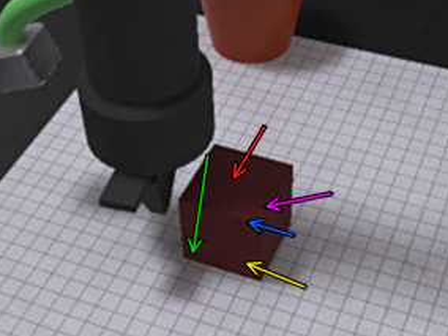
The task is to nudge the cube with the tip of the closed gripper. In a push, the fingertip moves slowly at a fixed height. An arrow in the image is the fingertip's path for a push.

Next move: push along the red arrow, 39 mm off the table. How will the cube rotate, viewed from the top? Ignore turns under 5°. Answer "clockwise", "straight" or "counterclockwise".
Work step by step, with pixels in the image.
The push goes from (264, 126) to (234, 177).
In the image, it goes mostly down.
The center of mass is at (237, 212). Projected to the push's height, it's at (237, 194).
The push's line passes left of the center of mass.
Pushing down, left of the center of mass, turns it counterclockwise.
Answer: counterclockwise
